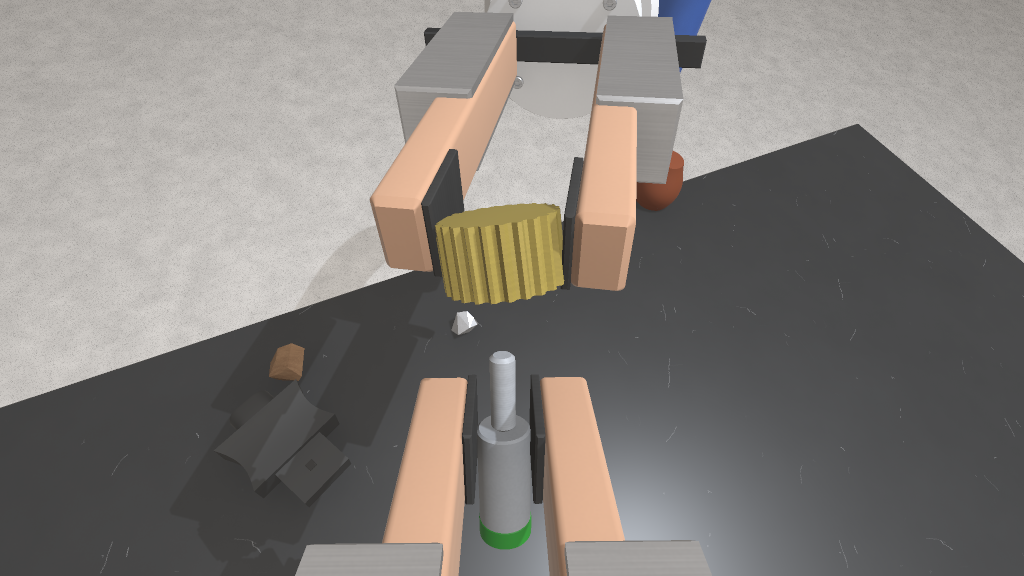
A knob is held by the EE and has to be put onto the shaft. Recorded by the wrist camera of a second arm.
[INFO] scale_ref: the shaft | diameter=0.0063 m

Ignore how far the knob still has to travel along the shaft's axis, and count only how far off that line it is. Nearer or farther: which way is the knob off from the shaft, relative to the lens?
Nearer
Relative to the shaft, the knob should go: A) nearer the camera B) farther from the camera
B
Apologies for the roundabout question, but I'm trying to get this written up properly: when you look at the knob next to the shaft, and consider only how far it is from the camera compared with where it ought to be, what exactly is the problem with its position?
It's too close to the camera
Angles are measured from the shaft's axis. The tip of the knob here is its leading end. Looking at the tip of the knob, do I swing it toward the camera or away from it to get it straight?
Away
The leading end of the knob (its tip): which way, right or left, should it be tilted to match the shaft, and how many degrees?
Left, 6°
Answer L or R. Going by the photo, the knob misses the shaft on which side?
R
